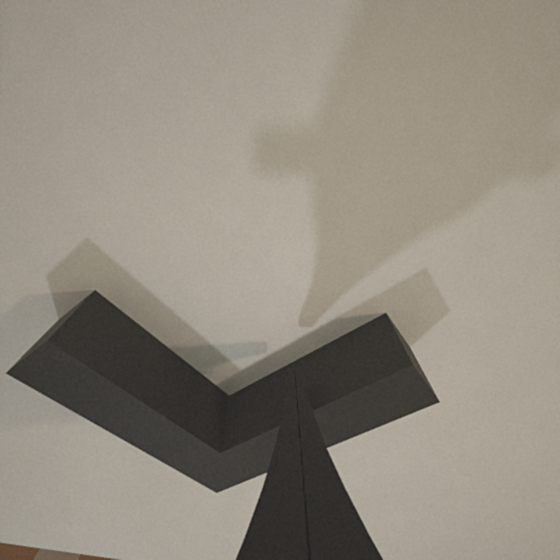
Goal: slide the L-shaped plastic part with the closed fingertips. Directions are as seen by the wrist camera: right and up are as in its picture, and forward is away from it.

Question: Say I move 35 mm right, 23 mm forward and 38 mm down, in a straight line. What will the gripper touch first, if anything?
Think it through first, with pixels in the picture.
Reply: Path of the gripper's tip: (294, 373) to (359, 431)
Height above the table: 20 mm to 20 mm
After 6 mm, a finger hits the L-shaped plastic part at (313, 411).
Answer: The L-shaped plastic part
